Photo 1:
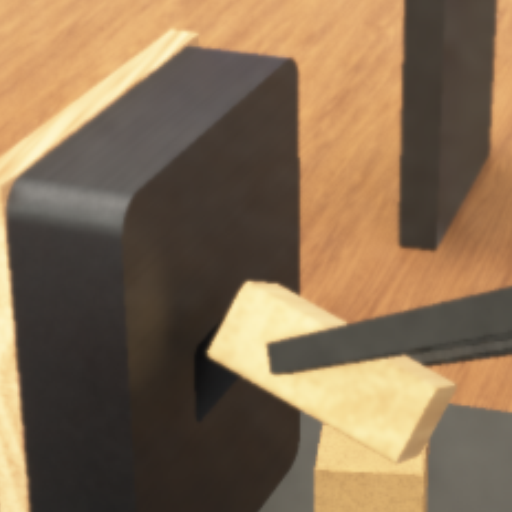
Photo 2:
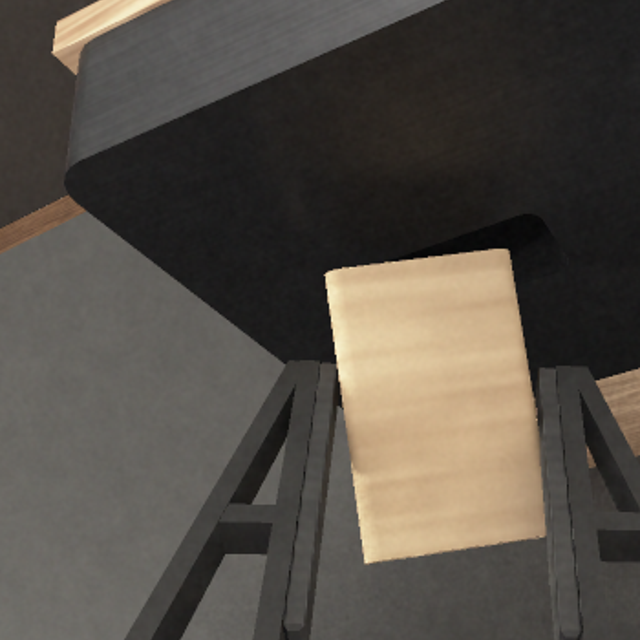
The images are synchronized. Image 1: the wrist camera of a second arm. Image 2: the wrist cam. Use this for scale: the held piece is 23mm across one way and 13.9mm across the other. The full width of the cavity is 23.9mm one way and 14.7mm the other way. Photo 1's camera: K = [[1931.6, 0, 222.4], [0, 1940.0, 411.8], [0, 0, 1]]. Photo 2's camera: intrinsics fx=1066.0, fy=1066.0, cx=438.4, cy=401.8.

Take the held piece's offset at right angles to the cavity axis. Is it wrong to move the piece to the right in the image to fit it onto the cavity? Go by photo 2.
No
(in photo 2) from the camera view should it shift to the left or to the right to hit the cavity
to the right
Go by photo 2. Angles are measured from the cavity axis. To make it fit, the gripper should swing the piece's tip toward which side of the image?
Right
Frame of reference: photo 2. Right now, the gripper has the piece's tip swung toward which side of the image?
Left
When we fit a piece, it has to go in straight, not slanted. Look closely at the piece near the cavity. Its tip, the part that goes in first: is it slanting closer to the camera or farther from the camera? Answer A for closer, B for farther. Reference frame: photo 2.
A
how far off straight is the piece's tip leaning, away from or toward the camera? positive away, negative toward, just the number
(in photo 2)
-20°
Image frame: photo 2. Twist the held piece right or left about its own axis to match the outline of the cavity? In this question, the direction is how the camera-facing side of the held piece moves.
Left
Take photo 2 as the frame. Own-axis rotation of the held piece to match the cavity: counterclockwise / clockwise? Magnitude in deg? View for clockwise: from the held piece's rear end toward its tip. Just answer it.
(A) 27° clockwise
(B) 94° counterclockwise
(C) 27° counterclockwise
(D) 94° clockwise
C
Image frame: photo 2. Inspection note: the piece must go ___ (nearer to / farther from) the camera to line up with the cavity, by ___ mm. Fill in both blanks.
Farther from, 7.9 mm
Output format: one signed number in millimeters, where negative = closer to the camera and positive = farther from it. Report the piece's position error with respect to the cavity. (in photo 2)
-7.9
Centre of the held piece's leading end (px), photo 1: (243,319)
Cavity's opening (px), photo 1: (222,357)
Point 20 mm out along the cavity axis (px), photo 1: (331,377)
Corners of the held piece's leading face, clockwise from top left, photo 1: (244,281), (280,284), (242,355), (205,357)
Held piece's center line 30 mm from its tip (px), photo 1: (399,407)
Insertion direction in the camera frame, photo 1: [-0.92, -0.17, 0.35]
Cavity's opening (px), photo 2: (474,266)
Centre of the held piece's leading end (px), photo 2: (416,274)
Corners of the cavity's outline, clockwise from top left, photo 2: (371,266), (535,209), (574,267), (420,317)
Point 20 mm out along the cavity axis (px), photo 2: (487,394)
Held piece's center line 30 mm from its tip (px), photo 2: (451,506)
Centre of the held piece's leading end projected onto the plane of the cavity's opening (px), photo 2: (413,237)
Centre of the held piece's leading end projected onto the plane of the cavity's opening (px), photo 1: (211,313)
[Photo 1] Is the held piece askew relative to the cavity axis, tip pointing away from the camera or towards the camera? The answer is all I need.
Towards
